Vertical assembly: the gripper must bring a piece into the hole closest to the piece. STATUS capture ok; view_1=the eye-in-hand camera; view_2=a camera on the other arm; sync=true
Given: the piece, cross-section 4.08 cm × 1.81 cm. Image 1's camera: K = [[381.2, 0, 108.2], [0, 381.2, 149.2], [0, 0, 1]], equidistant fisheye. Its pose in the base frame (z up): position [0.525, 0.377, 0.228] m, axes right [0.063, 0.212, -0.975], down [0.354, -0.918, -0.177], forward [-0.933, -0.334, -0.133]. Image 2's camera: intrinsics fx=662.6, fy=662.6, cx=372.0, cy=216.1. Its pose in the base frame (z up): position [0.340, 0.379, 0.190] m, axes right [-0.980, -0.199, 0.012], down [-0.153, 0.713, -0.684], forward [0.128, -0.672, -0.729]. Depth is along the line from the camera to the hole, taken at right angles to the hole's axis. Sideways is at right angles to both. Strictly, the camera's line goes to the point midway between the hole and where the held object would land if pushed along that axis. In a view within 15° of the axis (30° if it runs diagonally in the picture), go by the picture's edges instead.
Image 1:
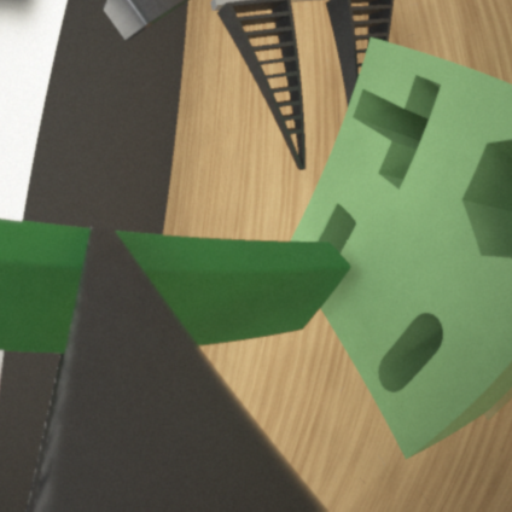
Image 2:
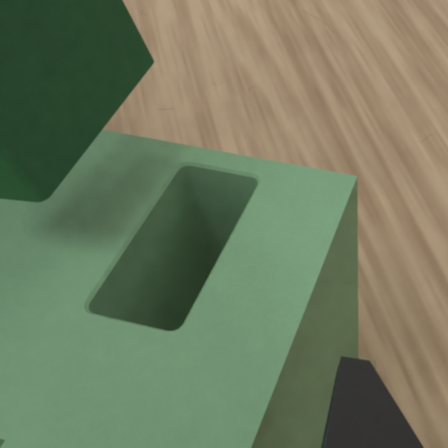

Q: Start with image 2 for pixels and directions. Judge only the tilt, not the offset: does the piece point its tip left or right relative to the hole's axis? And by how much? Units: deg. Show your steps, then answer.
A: Tip at (68, 121)
10 mm back along its center line: (40, 80)
If it were straight, that would be at (51, 78)
The difference has a component of 11.2 px left
At about 5.9 px/mm, that's 11.2 / 5.9 = 1.9 mm
Its back end leans asin(1.9 / 10) = 11° that way, so its tip points right
So: 11° right
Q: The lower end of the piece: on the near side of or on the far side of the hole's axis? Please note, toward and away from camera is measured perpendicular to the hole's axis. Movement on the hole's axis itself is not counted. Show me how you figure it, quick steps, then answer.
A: Image 2: tip at (68, 121), hole at (179, 237)
Image 1: tip at (315, 287), hole at (328, 246)
Let g be the gap along the axis, d the offset away from image 2's camera, and s the offset to the right in image 2
s ≈ -12.3 mm
In image 2 it looks 27.4 mm out along the axis: 0.69 g + 0.72 d + 0.05 s = 27.4
In image 1 it looks 19.1 mm across the axis (down is positive): 0.99 d + 0.14 s = 19.1
Solving: g = 18.7 mm, d = 21.0 mm
So: Far side
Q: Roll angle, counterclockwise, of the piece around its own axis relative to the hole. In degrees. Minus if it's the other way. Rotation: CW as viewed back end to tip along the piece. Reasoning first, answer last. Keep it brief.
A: Across its tip, its midline runs from (4, 199) to (121, 58)
Matched to the hole, that would run from (8, 199) to (118, 58)
So it's rolled about 2° clockwise
So: -2
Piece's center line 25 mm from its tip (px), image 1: (278, 291)
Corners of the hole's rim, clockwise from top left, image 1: (336, 202), (356, 222), (318, 289), (303, 266)
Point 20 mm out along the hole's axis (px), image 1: (299, 243)
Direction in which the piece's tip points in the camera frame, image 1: [0.93, 0.16, 0.33]
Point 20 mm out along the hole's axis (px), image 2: (157, 163)
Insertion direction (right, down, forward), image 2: [-0.01, 0.68, 0.73]
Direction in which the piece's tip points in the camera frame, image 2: [0.19, 0.66, 0.73]
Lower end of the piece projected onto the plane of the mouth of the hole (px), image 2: (96, 190)
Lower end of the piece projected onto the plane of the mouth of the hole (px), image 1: (342, 287)
